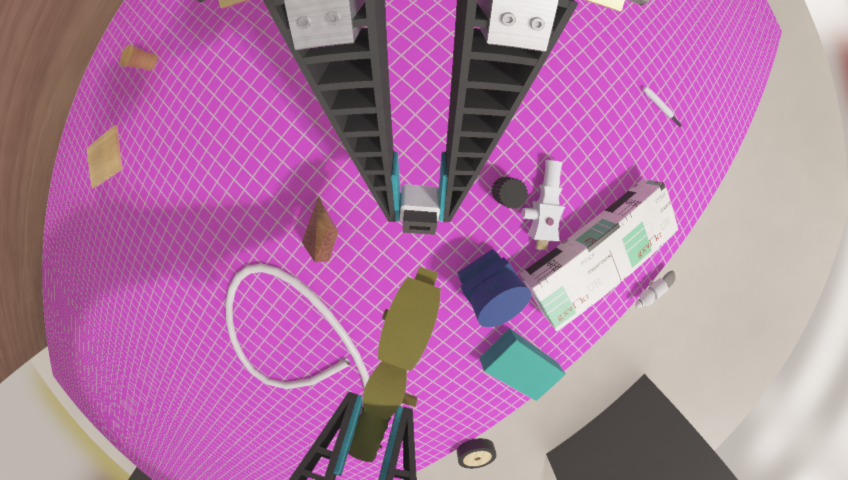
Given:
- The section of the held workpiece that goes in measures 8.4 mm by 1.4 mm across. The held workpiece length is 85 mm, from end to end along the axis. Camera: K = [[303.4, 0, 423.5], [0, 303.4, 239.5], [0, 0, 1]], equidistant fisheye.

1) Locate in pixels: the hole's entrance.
(419, 228)
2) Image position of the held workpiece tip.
(428, 269)
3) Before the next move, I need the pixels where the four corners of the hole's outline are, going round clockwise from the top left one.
(409, 225), (430, 227), (429, 230), (409, 229)
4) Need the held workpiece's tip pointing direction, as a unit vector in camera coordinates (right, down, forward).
[0.33, -0.91, 0.25]
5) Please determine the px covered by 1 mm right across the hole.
2.2
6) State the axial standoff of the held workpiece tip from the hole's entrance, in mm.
23 mm
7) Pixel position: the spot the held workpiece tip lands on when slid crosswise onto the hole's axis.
(420, 271)
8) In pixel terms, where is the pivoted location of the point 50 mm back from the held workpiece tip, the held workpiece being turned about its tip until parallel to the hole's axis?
(432, 394)
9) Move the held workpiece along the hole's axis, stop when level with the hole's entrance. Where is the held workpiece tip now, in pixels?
(427, 226)
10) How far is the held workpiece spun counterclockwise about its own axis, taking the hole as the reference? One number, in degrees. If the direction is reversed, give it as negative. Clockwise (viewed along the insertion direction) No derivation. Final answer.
1
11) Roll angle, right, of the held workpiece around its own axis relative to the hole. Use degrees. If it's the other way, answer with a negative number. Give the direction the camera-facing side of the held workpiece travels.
-1
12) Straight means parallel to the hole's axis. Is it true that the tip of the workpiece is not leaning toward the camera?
No
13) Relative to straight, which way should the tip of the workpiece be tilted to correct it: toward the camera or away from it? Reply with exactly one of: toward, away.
away
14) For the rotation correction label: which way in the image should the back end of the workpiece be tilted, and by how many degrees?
Right, 21°
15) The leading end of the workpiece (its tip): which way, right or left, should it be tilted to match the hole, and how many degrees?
Left, 21°
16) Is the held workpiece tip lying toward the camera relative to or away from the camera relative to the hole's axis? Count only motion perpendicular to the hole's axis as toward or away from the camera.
Toward
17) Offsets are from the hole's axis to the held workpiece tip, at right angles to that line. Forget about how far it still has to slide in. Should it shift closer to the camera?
No
